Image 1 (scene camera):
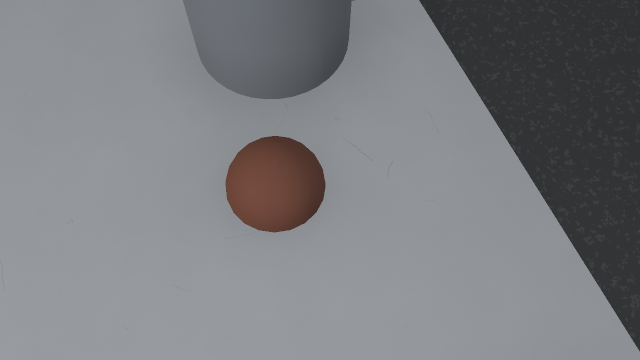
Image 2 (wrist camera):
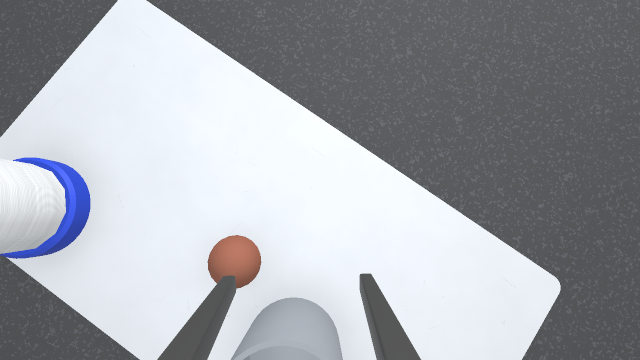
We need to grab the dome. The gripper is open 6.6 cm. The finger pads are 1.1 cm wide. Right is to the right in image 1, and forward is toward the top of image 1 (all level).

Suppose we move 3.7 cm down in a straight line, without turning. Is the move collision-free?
Yes
